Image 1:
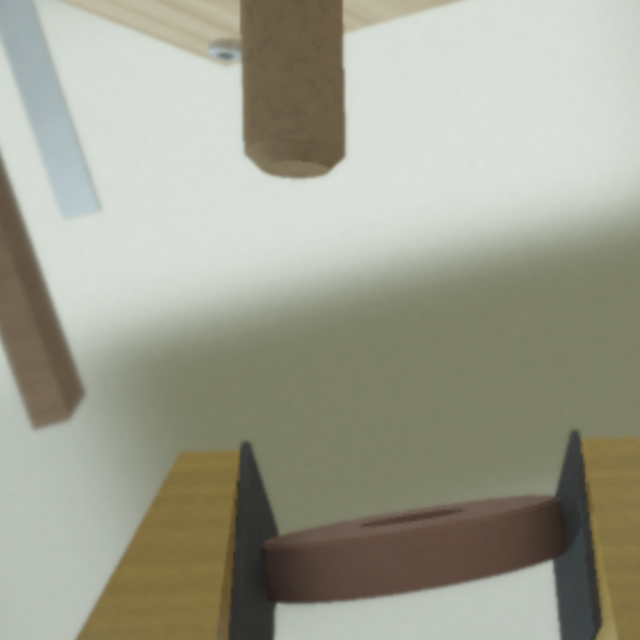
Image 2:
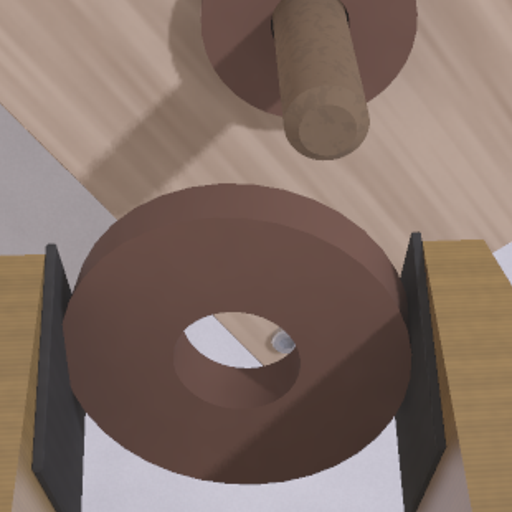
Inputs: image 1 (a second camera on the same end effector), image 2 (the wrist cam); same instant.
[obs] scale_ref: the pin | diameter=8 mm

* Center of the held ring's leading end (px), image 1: [412, 517]
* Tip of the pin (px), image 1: [295, 170]
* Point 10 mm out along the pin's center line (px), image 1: [298, 297]
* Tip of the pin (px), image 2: [328, 130]
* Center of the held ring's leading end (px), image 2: [242, 321]
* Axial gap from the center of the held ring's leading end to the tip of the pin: 27.5 mm
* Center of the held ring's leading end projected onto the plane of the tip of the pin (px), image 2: [236, 128]
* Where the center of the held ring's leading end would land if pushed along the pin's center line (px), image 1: [402, 171]
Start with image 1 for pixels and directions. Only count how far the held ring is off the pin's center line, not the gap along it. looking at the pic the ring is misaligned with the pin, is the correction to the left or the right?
to the left
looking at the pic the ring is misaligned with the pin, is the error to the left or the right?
to the right
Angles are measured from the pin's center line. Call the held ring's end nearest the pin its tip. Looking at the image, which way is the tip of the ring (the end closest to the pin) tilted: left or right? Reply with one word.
left
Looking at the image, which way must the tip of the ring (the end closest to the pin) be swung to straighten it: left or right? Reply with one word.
right
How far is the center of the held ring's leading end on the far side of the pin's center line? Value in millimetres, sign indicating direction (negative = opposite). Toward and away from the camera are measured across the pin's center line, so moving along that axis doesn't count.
0.0
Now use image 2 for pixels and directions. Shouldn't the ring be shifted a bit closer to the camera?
No
